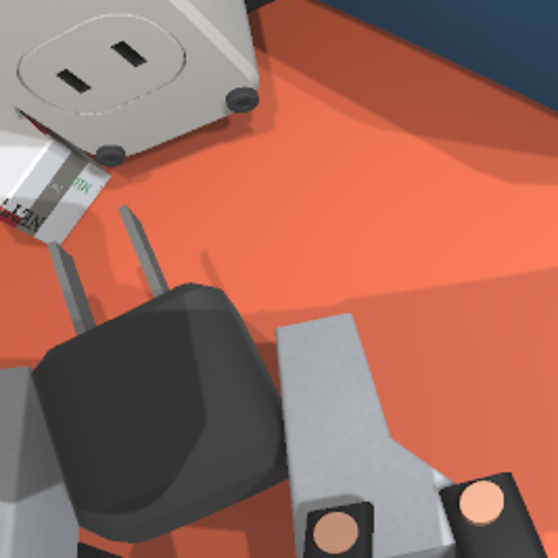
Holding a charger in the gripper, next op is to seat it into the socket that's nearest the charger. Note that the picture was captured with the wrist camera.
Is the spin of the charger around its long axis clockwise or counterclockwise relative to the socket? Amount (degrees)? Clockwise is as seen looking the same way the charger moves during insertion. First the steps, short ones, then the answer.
Across its tip, its midline runs from (55, 251) to (132, 211)
Matched to the socket, that would run from (62, 255) to (127, 207)
So it's rolled about 15° clockwise
=> 15° clockwise
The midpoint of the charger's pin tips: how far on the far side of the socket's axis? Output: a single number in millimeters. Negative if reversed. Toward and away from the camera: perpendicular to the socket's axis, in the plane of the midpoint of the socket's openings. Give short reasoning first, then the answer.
Tip at (93, 232), socket at (101, 68)
Gap along the axis ≈ 31.6 mm
Pushed straight in, it lands at (90, 74)
Its miss has a component of 6.0 px to the far side
Scale that way ≈ 3.36 px/mm
Offset = 6.0 / 3.36 = 1.8 mm
=> 1.8
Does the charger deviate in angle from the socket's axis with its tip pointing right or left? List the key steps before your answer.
Tip at (93, 232)
30 mm back along its center line: (158, 398)
If it were straight, that would be at (101, 418)
The difference has a component of 56.8 px right
At about 7.18 px/mm, that's 56.8 / 7.18 = 7.9 mm
Its back end leans asin(7.9 / 30) = 15° that way, so its tip points left
=> Left
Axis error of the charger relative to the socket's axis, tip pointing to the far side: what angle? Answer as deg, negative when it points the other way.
11
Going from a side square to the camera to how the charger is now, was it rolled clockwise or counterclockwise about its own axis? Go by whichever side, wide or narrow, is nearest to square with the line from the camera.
Counterclockwise
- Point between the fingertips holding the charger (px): (169, 382)
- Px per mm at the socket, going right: 5.5
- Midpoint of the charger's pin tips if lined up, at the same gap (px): (106, 226)
